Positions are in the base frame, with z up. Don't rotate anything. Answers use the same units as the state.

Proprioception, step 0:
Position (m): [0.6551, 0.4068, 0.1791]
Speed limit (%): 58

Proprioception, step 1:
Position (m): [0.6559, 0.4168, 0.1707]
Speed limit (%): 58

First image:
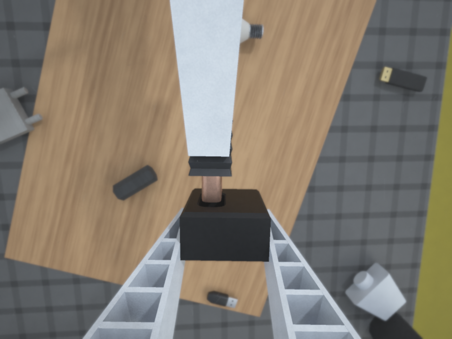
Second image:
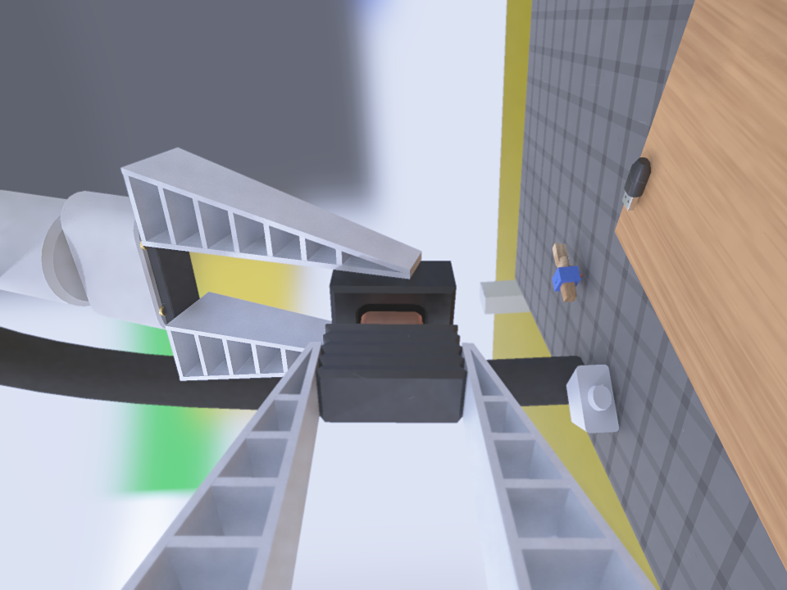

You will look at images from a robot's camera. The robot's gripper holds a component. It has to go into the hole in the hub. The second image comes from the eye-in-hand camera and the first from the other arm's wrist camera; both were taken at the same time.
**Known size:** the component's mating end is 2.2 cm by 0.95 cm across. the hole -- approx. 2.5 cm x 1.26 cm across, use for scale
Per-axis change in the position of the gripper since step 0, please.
[0.0008, 0.0100, -0.0084]
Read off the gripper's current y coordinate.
0.4168
